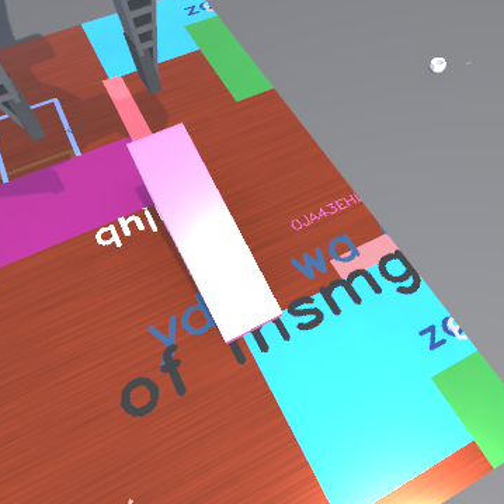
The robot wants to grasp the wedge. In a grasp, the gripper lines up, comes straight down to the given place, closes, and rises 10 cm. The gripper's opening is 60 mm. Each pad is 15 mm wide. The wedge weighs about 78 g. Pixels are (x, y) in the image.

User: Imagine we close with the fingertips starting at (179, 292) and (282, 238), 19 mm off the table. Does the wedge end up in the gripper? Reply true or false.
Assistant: false
